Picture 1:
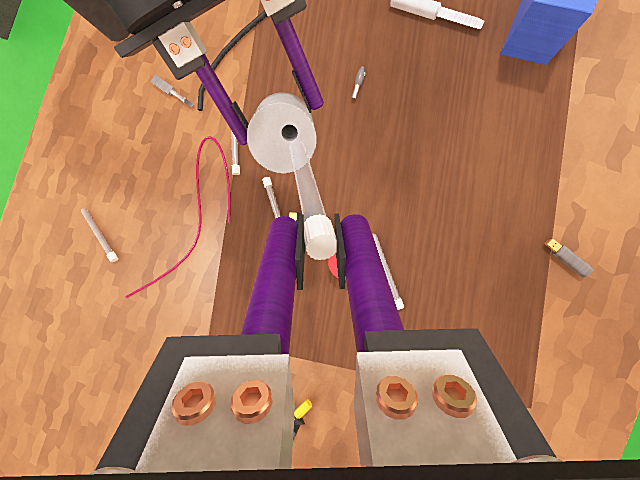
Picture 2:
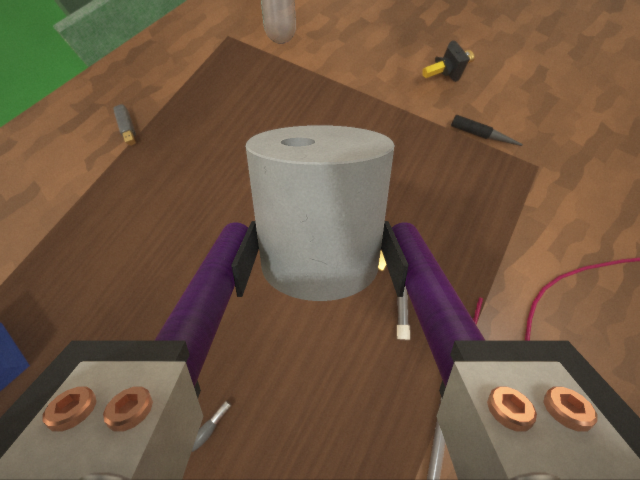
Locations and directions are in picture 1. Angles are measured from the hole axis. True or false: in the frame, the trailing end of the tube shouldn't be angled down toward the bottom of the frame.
True

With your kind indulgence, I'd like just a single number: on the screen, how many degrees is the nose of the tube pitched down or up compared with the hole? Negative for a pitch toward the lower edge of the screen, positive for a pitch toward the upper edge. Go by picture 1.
+4°

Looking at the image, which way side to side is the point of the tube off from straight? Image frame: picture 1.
Left

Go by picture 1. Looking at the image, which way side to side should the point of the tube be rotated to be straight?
Right

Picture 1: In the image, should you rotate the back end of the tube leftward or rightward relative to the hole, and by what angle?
Leftward, 4°

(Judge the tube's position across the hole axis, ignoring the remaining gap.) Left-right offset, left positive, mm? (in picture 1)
-3.9 mm

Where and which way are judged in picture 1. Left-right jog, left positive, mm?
3.9 mm
